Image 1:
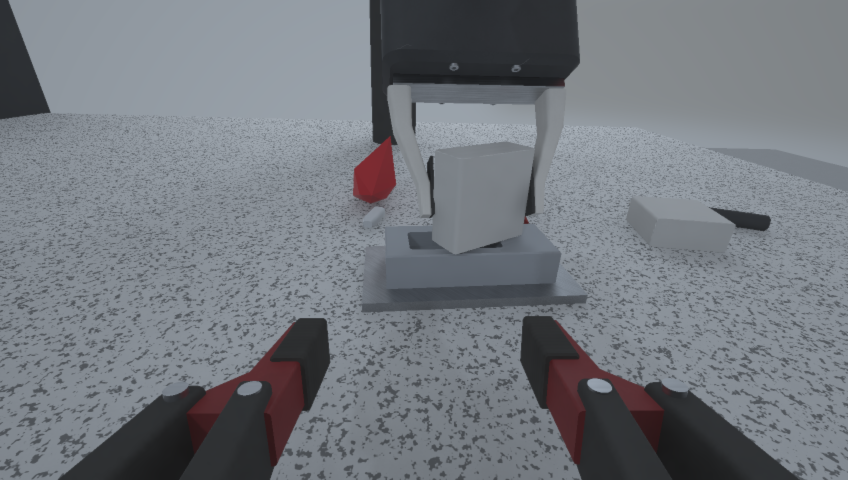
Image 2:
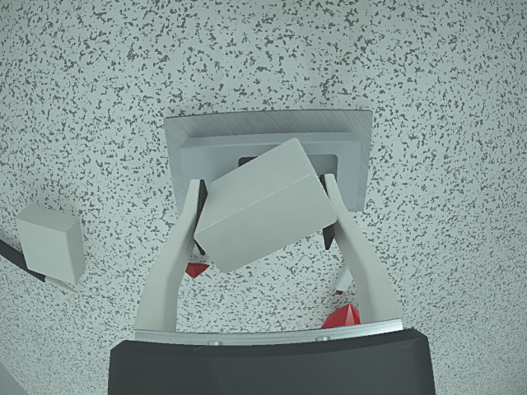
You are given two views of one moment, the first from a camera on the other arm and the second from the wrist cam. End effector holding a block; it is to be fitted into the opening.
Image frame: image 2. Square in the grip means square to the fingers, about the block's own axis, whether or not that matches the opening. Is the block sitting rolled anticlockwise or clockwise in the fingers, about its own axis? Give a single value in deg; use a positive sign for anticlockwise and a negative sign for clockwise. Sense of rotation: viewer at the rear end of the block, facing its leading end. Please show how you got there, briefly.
Across its leading end, its midline runs from (221, 200) to (306, 154)
Square in the fingers, that would run from (213, 180) to (311, 175)
So it's rolled about 27° anticlockwise
So: 27

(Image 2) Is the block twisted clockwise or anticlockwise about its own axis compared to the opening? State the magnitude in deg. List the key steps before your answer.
Across its leading end, its midline runs from (221, 200) to (306, 154)
Matched to the opening, that would run from (213, 180) to (311, 175)
So it's rolled about 27° anticlockwise
So: 27° anticlockwise

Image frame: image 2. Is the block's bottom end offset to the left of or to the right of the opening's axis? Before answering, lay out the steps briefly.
Leading end at (262, 177), opening at (288, 176)
Gap along the axis ≈ 1.6 mm
Pushed straight in, it lands at (262, 176)
Its miss has a component of 26.1 px to the left
Scale that way ≈ 1.84 px/mm
Offset = 26.1 / 1.84 = 14.2 mm
So: left

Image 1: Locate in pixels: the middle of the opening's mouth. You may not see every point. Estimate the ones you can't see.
(453, 239)

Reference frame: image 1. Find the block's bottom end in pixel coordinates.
(477, 236)

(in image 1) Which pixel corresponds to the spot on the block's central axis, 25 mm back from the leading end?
(481, 197)

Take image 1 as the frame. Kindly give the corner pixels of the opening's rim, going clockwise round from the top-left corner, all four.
(407, 232), (492, 230), (504, 247), (410, 249)

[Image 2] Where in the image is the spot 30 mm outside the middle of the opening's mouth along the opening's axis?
(295, 200)

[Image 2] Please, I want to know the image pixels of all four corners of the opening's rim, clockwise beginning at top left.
(237, 157), (338, 154), (335, 194), (240, 198)

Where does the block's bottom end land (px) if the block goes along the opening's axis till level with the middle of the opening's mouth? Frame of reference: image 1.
(477, 239)

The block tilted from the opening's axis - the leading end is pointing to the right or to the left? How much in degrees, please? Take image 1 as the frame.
0°
